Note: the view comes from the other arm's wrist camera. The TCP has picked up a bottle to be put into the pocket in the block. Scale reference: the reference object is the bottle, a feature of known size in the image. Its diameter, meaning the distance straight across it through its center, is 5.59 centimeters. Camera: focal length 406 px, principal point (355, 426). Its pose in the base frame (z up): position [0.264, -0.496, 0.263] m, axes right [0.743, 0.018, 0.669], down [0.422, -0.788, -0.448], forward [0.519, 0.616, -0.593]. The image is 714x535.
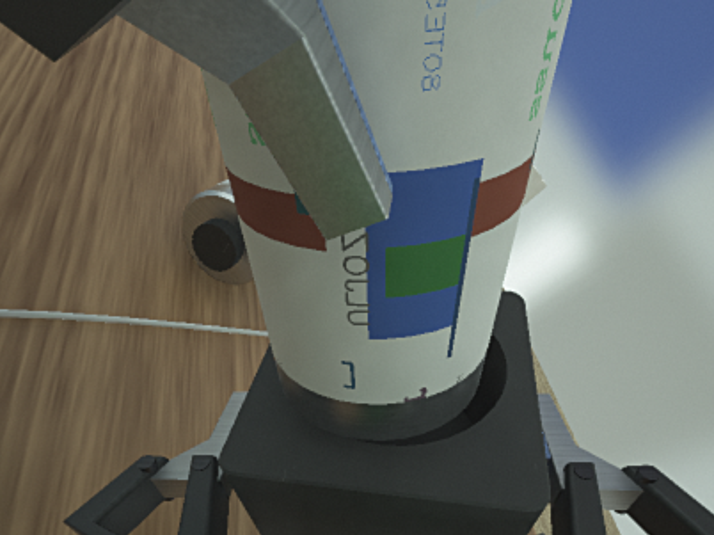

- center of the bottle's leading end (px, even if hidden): (378, 369)
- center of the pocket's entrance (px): (396, 359)
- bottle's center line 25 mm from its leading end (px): (377, 290)
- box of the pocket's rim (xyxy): [291, 296, 506, 445]
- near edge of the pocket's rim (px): (397, 445)
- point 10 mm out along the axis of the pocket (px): (397, 332)
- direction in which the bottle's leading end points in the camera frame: [0.05, 0.66, 0.75]
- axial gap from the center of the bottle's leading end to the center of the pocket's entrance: 1.6 mm
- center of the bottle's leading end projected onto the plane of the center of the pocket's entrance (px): (378, 373)
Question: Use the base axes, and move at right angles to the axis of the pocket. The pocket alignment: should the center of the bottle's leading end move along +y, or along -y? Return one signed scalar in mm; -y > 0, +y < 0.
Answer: -6.0
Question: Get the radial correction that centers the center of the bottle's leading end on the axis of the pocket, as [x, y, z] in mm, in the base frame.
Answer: [3.9, 6.0, 3.9]
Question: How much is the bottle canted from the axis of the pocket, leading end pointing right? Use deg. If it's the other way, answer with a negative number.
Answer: 0
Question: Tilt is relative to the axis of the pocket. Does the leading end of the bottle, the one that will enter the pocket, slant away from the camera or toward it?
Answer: toward
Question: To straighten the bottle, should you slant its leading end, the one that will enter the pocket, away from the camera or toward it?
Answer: away
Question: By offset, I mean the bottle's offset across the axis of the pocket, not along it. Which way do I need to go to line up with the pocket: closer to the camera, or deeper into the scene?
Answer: Deeper into the scene.
